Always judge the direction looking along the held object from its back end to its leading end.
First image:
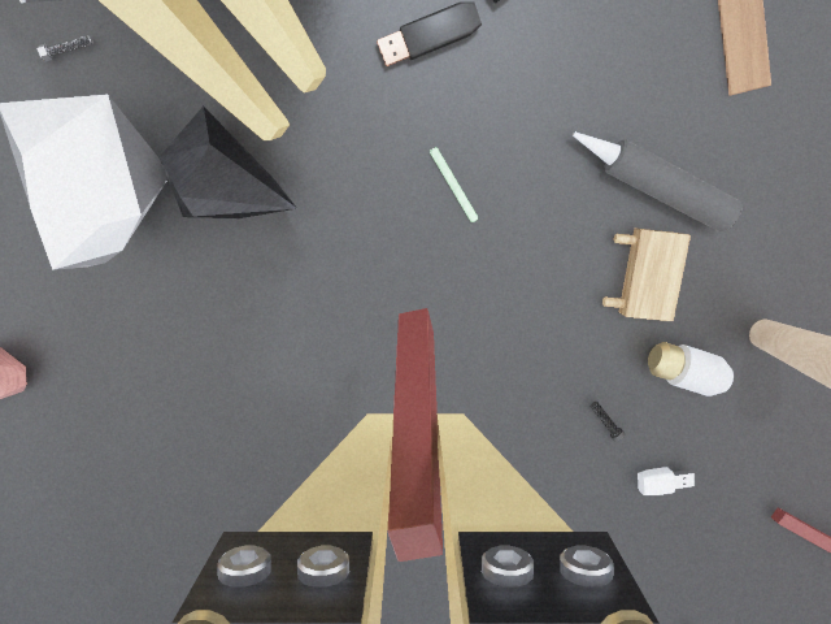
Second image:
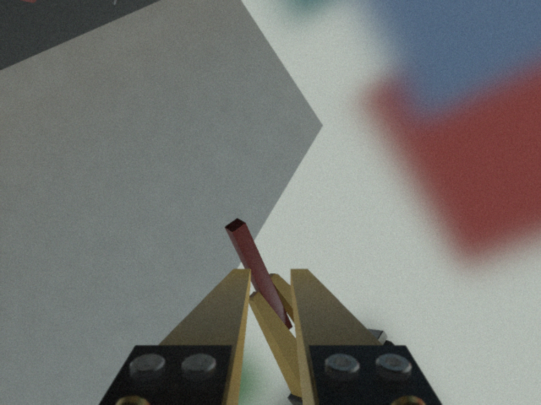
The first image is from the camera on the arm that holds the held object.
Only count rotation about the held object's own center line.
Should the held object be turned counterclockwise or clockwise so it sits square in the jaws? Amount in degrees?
13.2° clockwise
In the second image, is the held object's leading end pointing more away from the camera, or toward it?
toward
